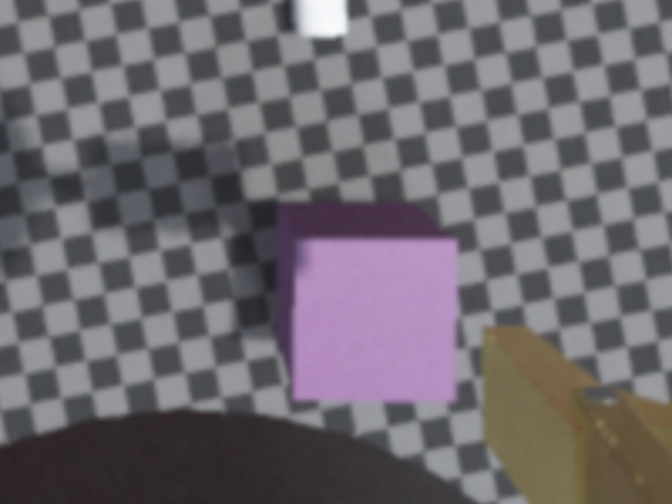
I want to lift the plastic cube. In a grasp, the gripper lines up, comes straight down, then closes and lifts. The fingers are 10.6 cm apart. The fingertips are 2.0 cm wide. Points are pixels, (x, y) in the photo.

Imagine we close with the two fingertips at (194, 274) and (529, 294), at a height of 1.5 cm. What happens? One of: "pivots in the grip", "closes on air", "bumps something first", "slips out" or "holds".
holds
